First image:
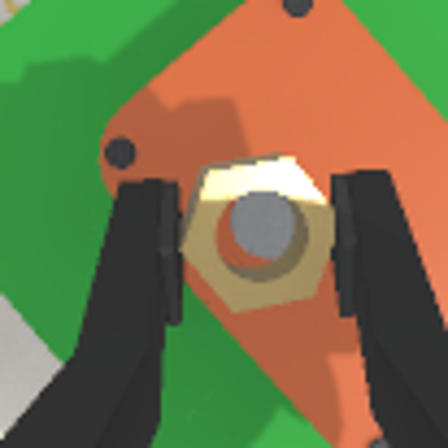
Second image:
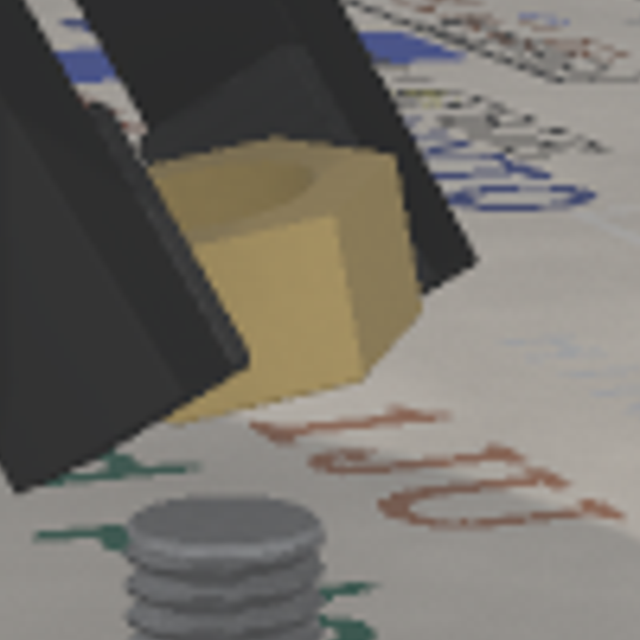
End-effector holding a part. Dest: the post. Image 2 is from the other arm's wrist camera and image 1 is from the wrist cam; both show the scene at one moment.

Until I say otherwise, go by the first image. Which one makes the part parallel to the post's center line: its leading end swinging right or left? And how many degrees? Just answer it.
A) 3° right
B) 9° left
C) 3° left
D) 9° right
D
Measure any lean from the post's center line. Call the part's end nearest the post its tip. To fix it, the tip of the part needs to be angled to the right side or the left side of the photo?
It needs to be angled to the right side.
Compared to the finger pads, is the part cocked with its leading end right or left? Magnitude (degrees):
9° left
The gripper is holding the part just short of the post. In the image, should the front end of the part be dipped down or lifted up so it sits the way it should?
down
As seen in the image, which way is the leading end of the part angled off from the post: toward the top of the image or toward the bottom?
top
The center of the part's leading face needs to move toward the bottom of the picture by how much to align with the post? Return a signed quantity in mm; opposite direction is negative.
0
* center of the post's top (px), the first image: (269, 220)
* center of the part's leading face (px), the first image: (250, 225)
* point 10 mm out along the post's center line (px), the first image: (270, 222)
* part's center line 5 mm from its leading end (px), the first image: (257, 231)
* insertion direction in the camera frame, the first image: [-0.08, 0.00, 1.00]
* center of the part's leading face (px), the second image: (242, 359)
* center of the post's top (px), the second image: (224, 519)
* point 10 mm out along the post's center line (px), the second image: (224, 320)
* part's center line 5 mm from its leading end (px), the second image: (223, 263)
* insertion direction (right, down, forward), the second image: [-0.02, 0.98, 0.21]
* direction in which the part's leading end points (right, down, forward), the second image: [0.16, 0.94, 0.30]
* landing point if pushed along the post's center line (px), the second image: (242, 507)
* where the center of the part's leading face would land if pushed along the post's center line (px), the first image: (250, 223)
